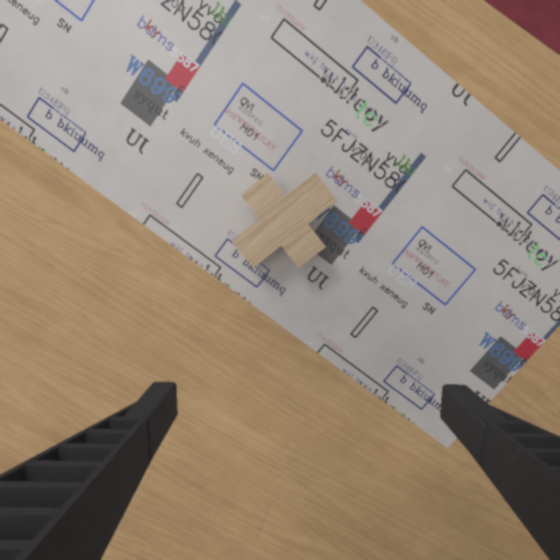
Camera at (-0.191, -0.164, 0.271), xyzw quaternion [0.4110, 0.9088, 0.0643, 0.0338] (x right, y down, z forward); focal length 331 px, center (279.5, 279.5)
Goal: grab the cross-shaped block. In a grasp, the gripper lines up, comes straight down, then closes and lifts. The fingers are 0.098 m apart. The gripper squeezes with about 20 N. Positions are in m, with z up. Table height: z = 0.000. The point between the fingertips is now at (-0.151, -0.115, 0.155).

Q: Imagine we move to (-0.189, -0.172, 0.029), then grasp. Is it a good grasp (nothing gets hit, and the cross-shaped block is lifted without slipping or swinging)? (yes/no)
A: yes

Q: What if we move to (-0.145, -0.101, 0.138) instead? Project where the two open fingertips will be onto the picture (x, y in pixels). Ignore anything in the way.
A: (207, 409) and (436, 411)

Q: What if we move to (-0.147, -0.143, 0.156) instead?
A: (111, 362) and (381, 364)

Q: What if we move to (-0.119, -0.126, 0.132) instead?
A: (130, 407) and (348, 409)

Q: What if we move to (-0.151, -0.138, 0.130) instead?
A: (155, 339) and (377, 341)
